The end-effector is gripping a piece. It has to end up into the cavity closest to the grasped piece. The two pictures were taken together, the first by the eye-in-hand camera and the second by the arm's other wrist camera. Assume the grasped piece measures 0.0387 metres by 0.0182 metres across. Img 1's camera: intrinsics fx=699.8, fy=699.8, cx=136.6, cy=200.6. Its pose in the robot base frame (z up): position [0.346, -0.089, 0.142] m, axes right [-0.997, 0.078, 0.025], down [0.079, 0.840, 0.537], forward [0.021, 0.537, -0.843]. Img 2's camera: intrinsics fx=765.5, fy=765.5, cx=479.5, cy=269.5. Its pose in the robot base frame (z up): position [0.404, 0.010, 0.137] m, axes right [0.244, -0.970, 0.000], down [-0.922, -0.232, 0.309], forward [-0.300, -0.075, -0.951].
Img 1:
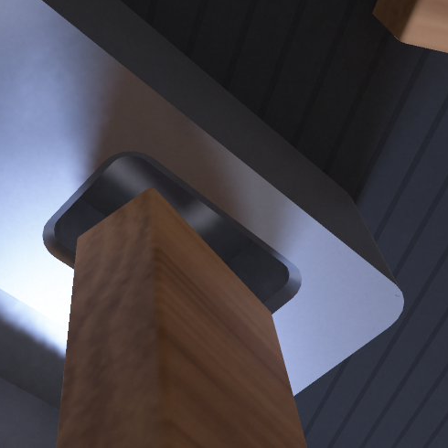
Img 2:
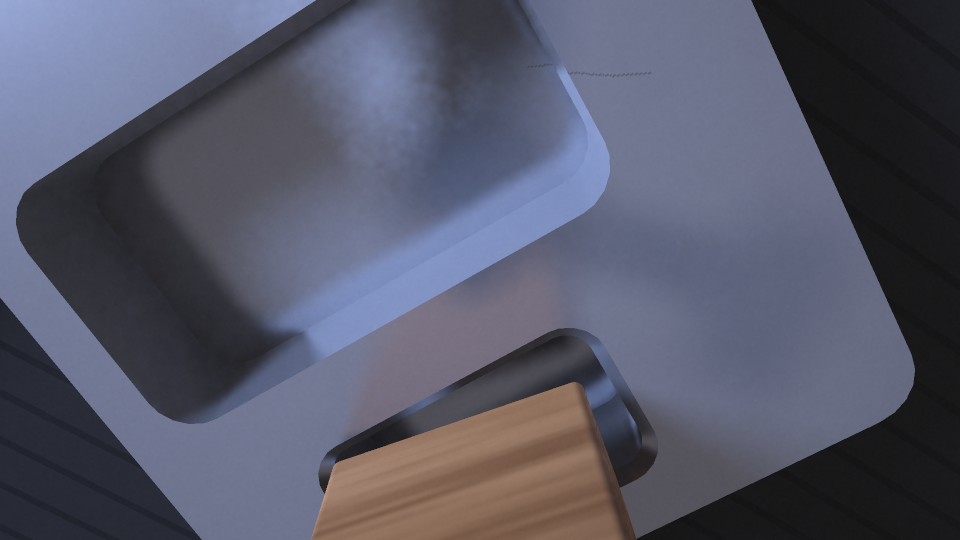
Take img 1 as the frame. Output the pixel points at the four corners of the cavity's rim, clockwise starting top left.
[127, 152], [300, 281], [214, 350], [43, 239]
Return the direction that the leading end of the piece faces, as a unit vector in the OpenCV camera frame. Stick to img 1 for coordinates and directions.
[-0.01, -0.53, 0.85]
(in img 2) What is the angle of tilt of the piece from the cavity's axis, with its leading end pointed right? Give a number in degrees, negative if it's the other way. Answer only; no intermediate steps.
-1
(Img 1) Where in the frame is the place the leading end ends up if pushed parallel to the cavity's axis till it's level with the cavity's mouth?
[176, 268]
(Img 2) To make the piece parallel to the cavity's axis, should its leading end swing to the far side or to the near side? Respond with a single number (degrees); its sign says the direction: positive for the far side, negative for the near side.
0
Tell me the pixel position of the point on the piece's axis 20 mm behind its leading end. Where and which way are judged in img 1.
[185, 354]
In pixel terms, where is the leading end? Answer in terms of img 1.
[178, 279]
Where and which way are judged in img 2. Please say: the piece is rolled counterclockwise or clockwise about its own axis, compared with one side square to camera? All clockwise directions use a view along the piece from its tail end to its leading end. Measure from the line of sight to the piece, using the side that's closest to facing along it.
Counterclockwise
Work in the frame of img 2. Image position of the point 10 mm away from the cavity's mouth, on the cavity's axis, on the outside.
[487, 502]
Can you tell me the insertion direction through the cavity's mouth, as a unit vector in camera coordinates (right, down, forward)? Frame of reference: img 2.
[0.00, -0.31, 0.95]
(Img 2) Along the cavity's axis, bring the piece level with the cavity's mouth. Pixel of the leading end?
[475, 461]
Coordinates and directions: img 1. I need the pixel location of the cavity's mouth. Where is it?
[175, 260]
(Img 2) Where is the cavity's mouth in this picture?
[487, 463]
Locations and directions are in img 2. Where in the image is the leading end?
[475, 474]
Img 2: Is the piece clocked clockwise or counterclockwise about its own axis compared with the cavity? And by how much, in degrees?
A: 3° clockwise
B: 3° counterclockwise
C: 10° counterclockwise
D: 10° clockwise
D
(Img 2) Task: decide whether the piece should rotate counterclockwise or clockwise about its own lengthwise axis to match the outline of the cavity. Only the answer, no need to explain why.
Counterclockwise
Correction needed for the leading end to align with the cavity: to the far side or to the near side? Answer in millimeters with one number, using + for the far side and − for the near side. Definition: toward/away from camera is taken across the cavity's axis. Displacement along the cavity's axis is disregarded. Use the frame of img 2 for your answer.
0.3
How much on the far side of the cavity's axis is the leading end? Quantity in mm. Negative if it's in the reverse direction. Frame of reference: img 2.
-0.3
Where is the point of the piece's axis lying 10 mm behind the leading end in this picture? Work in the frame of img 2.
[475, 515]
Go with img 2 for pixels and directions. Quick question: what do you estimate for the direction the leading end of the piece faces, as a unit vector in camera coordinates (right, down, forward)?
[-0.01, -0.30, 0.95]
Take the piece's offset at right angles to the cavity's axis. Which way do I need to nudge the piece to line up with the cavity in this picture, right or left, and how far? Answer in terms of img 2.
Right, 1.8 mm
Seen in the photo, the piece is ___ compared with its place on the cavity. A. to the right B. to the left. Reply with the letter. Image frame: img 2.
B
